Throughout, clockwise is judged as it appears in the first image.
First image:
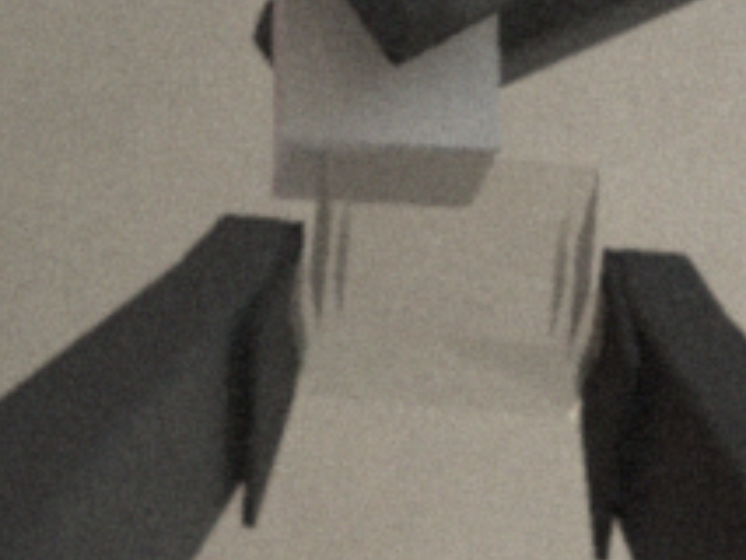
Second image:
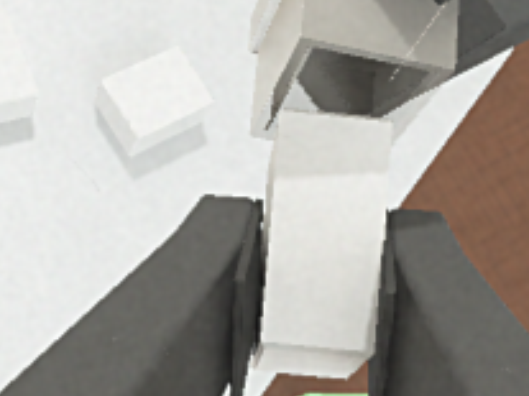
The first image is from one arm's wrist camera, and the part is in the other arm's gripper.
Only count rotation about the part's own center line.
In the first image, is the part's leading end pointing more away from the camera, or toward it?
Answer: Toward
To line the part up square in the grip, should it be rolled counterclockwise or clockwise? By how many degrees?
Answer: Clockwise, 5.5°
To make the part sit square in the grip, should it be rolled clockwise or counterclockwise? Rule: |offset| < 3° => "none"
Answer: Clockwise
